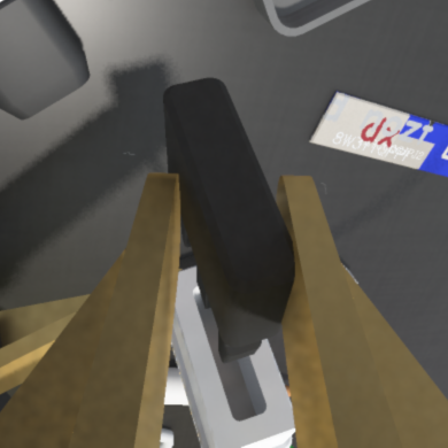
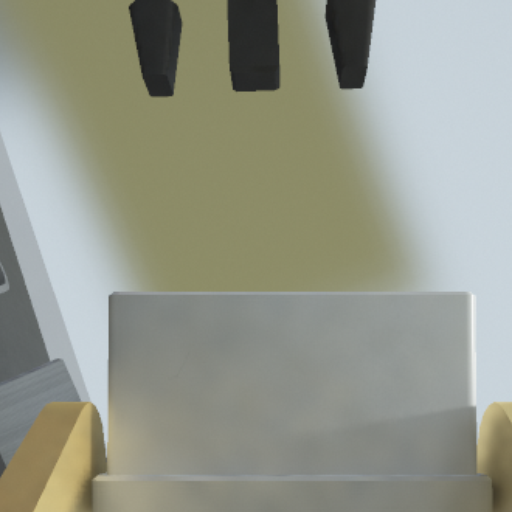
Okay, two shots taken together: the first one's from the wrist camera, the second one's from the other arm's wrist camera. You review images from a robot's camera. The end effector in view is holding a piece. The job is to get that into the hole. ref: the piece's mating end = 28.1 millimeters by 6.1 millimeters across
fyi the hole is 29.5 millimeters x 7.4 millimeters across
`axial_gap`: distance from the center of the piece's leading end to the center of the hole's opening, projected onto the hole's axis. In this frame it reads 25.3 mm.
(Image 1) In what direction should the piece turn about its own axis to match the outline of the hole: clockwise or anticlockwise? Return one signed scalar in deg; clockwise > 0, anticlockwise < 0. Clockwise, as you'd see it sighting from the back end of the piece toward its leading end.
-1

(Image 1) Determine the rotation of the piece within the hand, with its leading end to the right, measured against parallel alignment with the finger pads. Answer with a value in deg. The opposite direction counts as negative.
-1

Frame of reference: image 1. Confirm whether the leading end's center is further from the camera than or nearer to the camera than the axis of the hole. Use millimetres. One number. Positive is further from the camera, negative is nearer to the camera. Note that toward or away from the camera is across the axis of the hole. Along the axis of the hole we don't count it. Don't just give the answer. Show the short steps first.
Image 1: leading end at (216, 291), hole at (228, 346)
Image 2: leading end at (255, 82), hole at (290, 303)
Let g be the gap along the axis, d the offset away from image 1's camera, and s the offset to the right in image 1
s ≈ -3.9 mm
In image 1 it looks 8.9 mm out along the axis: 0.26 g + 0.96 d + 0.05 s = 8.9
In image 2 it looks 25.4 mm out along the axis: 0.99 g - 0.07 d - 0.14 s = 25.4
Solving: g = 25.3 mm, d = 2.6 mm
=> 2.6

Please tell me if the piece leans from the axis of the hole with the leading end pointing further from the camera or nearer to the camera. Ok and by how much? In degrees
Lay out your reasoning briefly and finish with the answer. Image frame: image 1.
If it were straight, the piece would be seen about 20° from end-on
It's seen about 22° from end-on
Its back end leans 22 - 20 = 2° further from the camera, so its leading end points nearer to the camera
=> 2° nearer

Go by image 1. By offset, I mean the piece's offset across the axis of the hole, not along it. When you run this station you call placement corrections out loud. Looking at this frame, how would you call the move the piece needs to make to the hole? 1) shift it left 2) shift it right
2

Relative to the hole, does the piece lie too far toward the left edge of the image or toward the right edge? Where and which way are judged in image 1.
It lies too far toward the left edge.

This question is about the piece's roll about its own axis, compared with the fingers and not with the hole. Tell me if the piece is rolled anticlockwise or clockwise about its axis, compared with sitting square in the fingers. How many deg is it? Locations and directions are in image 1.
19° anticlockwise
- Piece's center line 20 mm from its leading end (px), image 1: (220, 241)
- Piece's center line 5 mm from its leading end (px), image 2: (254, 39)
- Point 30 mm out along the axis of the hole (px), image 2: (290, 51)
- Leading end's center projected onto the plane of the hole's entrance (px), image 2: (255, 300)
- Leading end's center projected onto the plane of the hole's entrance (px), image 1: (212, 331)
